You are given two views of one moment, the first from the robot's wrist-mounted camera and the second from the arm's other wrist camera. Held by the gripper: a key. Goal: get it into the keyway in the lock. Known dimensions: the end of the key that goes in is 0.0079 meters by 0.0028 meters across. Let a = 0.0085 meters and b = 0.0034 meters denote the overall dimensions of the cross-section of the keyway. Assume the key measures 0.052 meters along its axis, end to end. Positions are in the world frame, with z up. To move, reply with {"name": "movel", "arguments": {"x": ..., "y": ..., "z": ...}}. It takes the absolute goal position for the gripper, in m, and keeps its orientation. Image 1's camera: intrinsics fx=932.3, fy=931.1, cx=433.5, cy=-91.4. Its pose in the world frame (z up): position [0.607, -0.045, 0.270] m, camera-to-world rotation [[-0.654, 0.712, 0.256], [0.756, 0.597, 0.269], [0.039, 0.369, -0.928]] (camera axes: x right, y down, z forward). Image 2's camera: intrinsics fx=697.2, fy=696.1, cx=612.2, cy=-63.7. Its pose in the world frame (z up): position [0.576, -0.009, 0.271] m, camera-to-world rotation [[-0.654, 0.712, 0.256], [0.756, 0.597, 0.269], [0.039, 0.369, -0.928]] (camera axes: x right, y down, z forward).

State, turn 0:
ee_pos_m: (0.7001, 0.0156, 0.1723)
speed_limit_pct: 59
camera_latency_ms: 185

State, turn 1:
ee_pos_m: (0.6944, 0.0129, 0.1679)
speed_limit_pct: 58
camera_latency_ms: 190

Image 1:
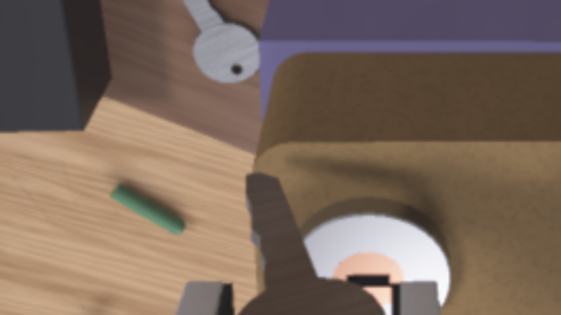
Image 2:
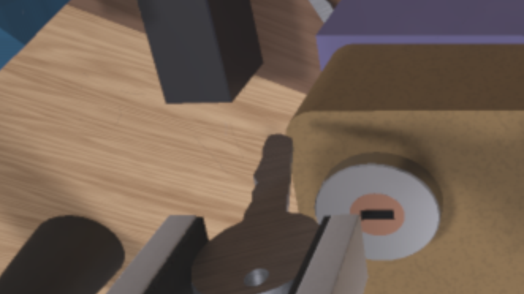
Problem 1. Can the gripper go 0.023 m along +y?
{"name": "movel", "arguments": {"x": 0.6944, "y": 0.0359, "z": 0.1679}}

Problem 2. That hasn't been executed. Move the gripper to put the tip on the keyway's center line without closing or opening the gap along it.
{"name": "movel", "arguments": {"x": 0.7020, "y": 0.0454, "z": 0.1679}}

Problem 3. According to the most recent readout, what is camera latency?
190 ms
